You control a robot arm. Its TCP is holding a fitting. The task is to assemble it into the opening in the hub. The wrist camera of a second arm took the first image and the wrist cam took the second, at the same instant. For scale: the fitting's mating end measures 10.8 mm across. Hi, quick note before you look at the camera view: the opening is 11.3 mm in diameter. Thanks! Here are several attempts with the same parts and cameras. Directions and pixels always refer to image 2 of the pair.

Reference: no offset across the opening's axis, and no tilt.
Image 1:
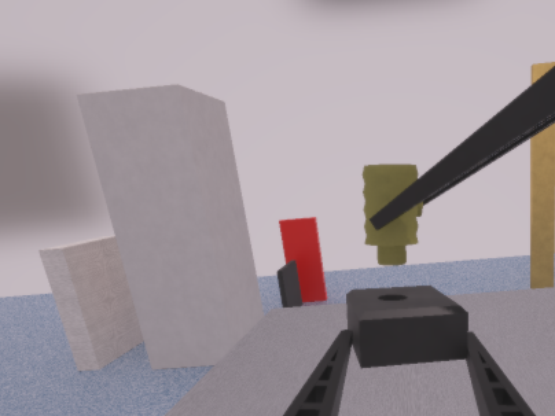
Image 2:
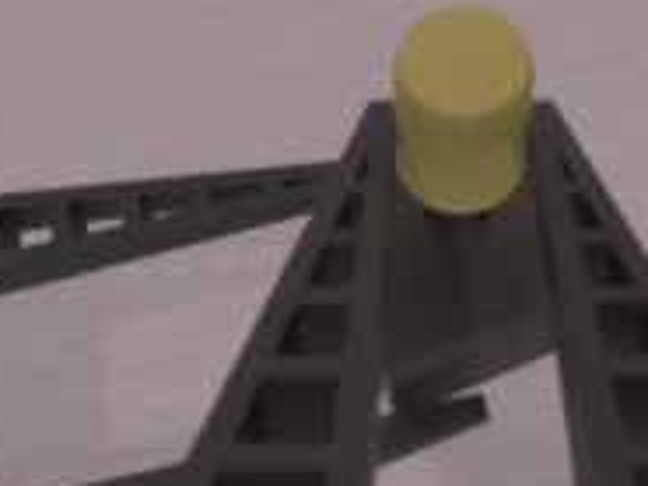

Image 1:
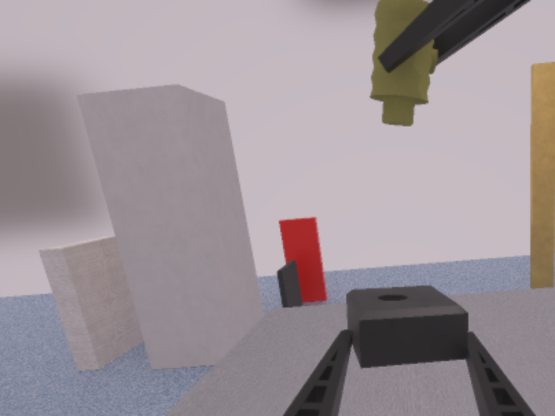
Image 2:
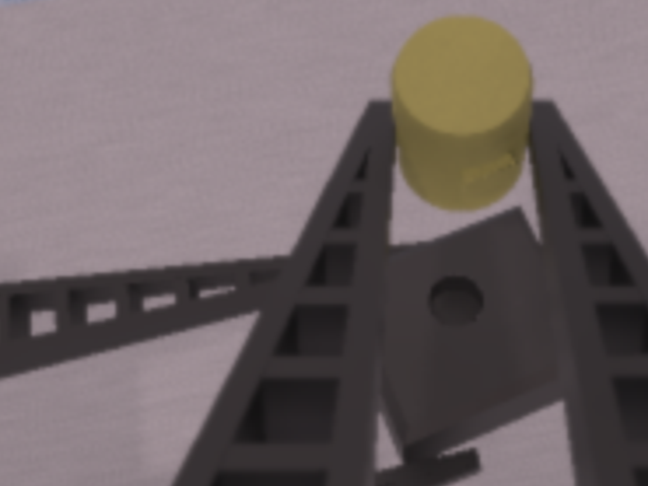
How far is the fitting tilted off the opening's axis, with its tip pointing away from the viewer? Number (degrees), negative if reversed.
6

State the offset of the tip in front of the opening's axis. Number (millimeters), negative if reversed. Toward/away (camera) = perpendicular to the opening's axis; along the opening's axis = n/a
3
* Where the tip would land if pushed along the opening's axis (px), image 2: [455, 313]

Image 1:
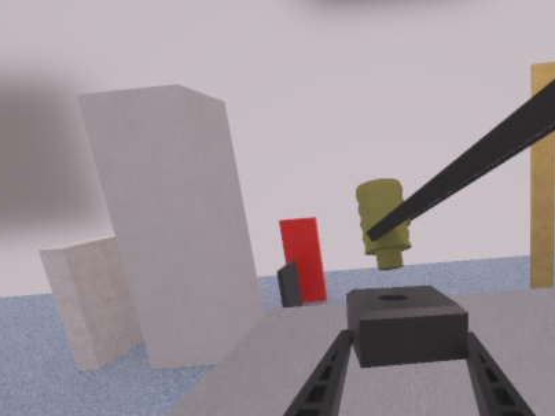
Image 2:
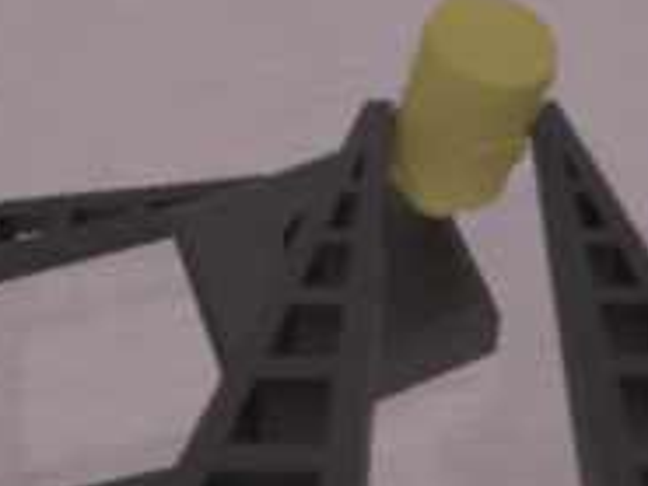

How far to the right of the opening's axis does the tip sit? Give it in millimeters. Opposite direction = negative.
19

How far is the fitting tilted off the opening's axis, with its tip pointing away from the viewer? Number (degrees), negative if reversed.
-10

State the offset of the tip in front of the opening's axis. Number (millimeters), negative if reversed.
-3
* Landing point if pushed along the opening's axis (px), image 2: [435, 213]

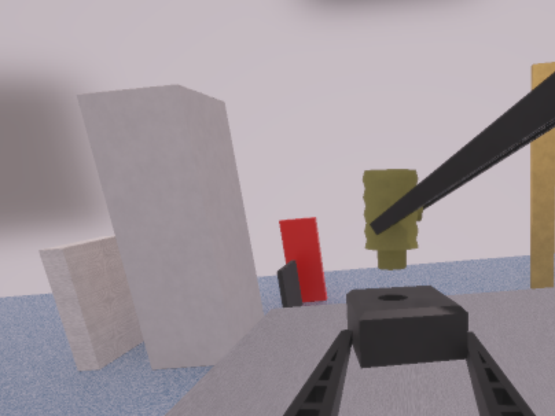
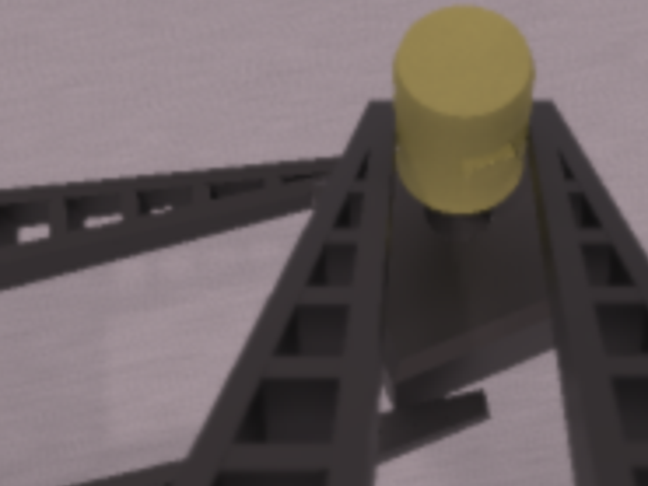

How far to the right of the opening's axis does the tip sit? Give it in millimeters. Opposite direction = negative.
0

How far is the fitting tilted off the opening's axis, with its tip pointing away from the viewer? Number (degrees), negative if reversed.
0

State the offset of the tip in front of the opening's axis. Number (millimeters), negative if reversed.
0
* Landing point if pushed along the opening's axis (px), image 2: [458, 210]
